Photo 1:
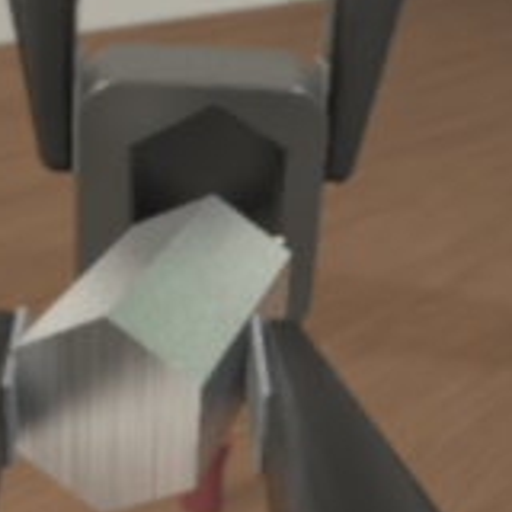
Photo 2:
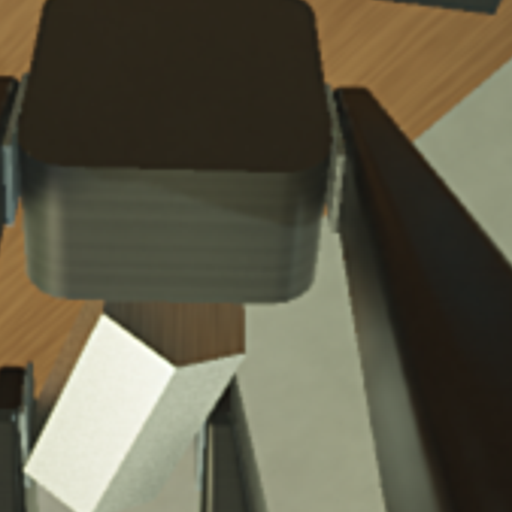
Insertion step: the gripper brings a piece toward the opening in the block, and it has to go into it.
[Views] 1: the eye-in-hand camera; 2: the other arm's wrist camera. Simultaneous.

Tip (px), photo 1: [208, 282]
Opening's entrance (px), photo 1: [208, 194]
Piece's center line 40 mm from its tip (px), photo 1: [119, 396]
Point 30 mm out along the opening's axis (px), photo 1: [215, 260]
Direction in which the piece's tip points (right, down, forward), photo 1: [0.30, -0.42, 0.85]
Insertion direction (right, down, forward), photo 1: [-0.04, -0.44, 0.89]
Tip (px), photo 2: [176, 301]
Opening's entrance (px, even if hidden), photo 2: [183, 214]
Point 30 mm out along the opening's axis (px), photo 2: [178, 342]
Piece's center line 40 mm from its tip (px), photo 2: [103, 433]
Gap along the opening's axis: 25.8 mm
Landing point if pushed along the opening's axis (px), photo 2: [180, 191]
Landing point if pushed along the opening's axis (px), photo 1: [203, 224]
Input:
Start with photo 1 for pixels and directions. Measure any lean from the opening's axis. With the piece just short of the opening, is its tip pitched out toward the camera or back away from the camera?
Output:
Back away from the camera
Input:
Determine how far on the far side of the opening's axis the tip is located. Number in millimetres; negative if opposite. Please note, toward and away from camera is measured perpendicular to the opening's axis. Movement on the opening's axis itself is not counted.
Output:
5.6
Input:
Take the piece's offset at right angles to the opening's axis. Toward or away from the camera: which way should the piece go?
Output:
Toward the camera
